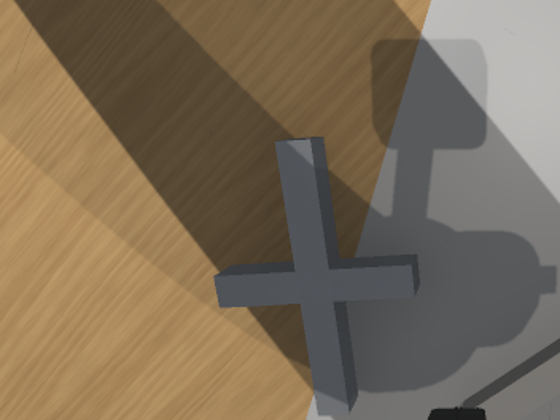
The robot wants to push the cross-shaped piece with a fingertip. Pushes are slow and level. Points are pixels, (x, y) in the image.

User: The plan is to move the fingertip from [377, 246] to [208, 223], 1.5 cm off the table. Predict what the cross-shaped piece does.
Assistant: It slides, and turns counterclockwise by about 45° (seen from above).
